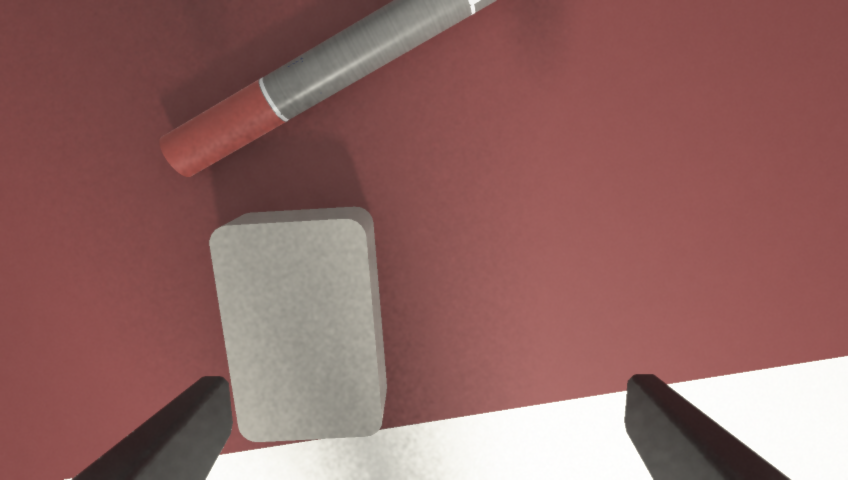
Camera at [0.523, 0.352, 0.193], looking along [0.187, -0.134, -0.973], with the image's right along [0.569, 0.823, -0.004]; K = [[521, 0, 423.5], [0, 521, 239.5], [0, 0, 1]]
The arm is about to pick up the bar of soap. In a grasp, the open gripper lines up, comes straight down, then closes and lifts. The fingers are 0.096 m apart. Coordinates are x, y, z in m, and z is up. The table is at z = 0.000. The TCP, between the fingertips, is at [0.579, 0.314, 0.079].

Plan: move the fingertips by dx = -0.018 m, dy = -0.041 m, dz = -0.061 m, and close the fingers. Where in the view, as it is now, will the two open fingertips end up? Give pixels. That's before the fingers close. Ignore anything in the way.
[172, 335] and [437, 333]

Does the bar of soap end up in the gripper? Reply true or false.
true

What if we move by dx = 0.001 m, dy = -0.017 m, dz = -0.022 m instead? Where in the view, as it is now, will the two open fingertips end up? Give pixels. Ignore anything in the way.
[214, 396] and [546, 394]

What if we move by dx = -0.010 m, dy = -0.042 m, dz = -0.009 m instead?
[97, 439] and [456, 438]

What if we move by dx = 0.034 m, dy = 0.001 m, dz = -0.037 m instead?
[339, 417] and [635, 416]

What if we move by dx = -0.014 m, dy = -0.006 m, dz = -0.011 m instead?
[193, 352] and [563, 351]
